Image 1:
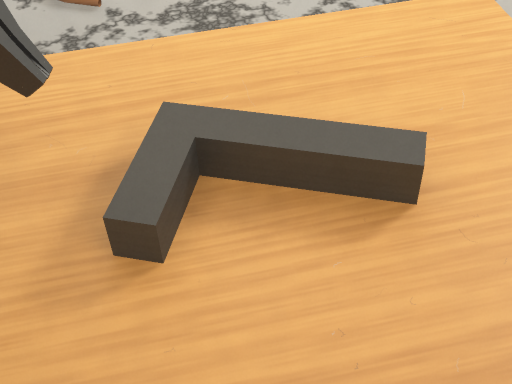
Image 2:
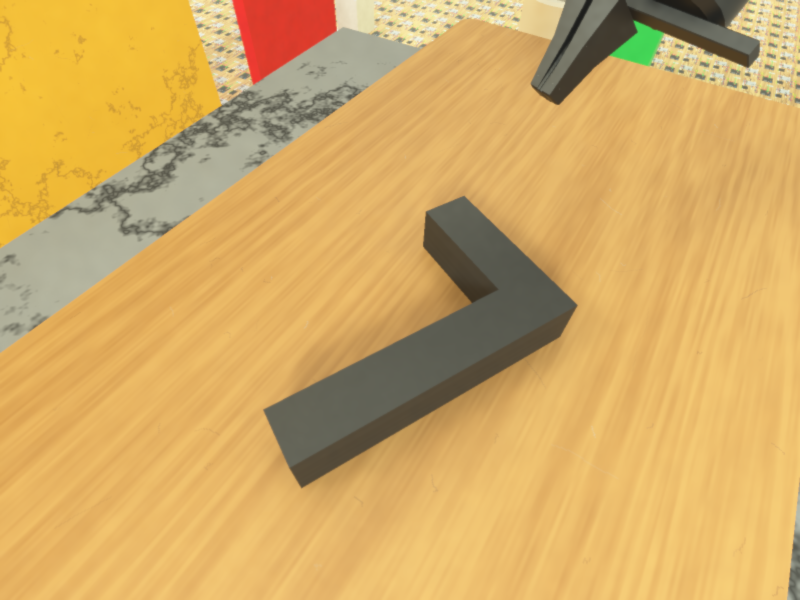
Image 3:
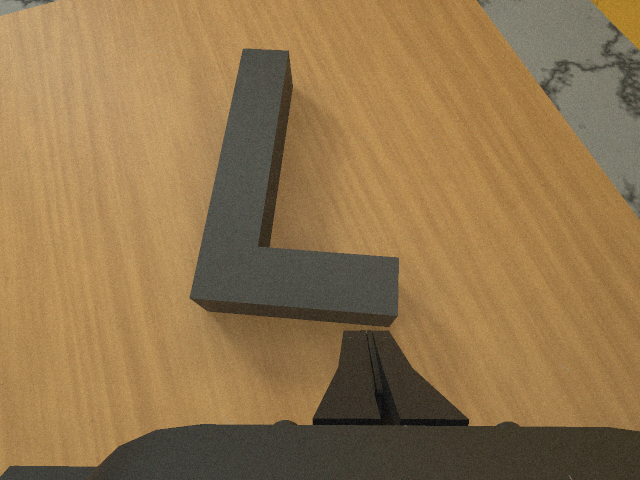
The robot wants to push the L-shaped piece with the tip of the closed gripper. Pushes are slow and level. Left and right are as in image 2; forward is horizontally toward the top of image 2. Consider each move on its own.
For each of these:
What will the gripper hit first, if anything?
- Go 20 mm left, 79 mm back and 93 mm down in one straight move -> The L-shaped piece
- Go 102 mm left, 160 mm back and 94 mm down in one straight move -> The L-shaped piece
